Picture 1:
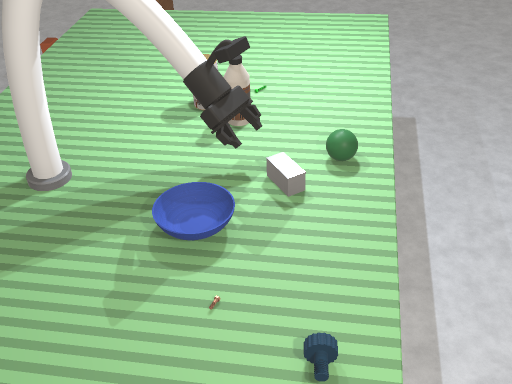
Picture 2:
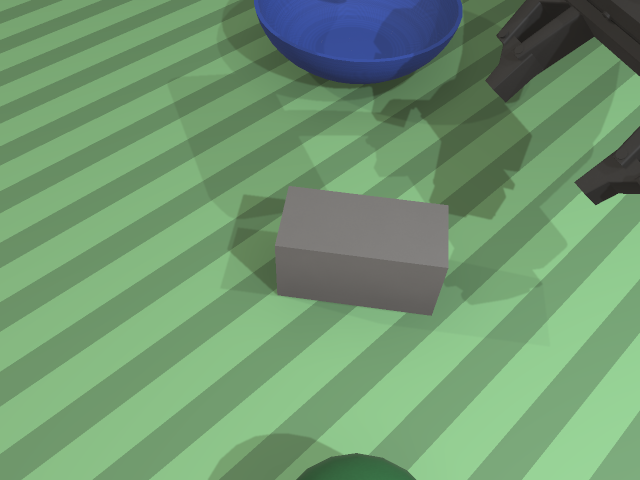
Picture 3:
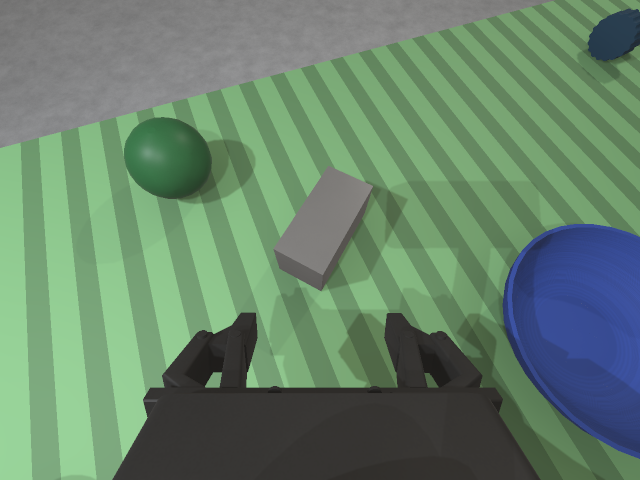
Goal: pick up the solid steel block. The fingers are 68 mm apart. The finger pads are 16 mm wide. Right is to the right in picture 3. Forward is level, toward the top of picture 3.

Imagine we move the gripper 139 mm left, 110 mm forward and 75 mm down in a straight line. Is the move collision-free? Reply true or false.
false
